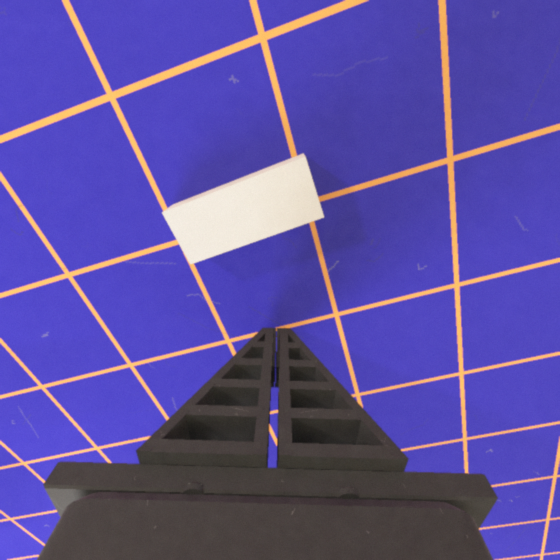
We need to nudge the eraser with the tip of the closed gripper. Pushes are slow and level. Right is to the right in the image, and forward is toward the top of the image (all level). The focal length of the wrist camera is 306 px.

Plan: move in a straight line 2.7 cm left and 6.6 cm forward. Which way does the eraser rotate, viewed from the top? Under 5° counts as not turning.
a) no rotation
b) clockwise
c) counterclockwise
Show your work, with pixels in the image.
The push goes from (276, 337) to (194, 179).
In the image, it goes mostly up.
The center of mass is at (244, 210).
The push's line passes left of the center of mass.
Pushing up, left of the center of mass, turns it clockwise.
Answer: b

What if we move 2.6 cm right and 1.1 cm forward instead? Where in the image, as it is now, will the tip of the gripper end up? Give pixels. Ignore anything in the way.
(338, 316)
